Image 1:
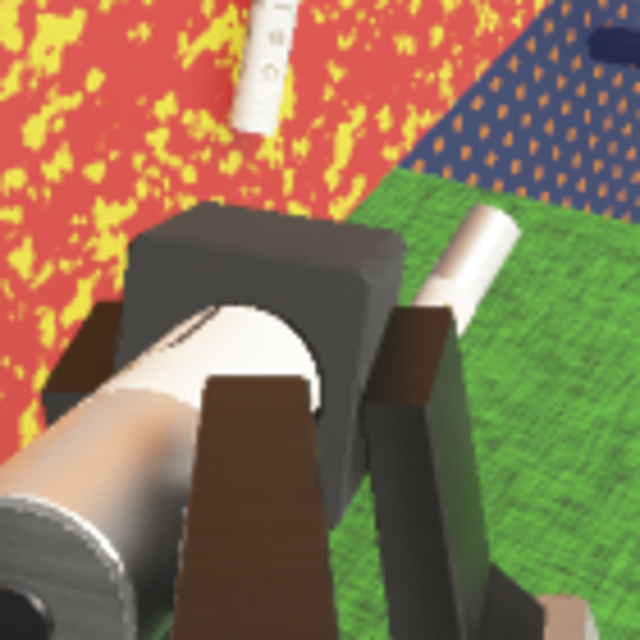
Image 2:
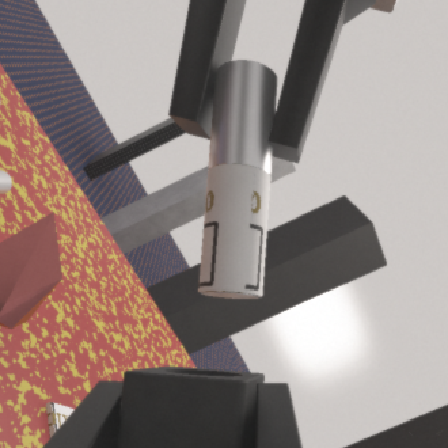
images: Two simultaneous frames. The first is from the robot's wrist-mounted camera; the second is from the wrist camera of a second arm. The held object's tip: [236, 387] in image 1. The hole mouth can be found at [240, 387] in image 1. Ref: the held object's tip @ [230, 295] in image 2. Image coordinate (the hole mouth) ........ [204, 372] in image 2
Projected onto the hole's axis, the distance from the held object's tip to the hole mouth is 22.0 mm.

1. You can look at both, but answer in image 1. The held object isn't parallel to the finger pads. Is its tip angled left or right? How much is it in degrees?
right, 12°
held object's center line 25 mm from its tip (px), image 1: [172, 454]
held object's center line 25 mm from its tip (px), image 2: [236, 210]
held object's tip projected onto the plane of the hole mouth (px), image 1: [279, 342]
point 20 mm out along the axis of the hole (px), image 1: [197, 432]
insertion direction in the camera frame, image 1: [0.17, -0.10, 0.98]
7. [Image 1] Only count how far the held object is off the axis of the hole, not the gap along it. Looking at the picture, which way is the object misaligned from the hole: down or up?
Up
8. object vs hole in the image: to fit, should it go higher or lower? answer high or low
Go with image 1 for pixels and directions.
low
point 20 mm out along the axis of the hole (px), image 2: [209, 299]
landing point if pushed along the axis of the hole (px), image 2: [224, 372]
